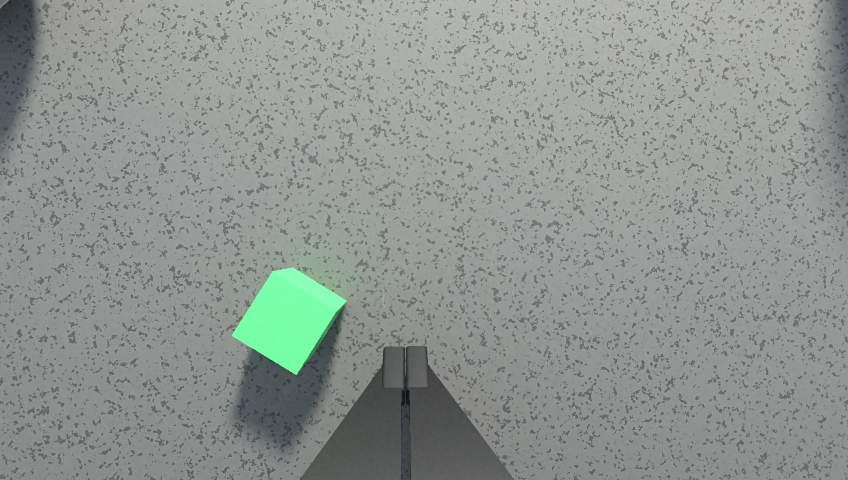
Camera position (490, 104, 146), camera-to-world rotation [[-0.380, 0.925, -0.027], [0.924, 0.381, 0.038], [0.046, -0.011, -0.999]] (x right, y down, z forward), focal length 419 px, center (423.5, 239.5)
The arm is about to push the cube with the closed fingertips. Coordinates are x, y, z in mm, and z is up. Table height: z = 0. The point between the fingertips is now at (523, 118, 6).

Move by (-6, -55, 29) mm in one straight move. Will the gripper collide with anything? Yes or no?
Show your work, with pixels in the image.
Path of the gripper's tip: (405, 354) to (215, 282)
Height above the table: 6 mm to 36 mm
After 22 mm, a finger hits the cube at (326, 326).
Answer: Yes

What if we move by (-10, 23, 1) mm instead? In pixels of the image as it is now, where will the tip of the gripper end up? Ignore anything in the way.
(479, 353)

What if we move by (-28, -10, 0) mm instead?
(408, 264)

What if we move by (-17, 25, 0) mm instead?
(492, 335)
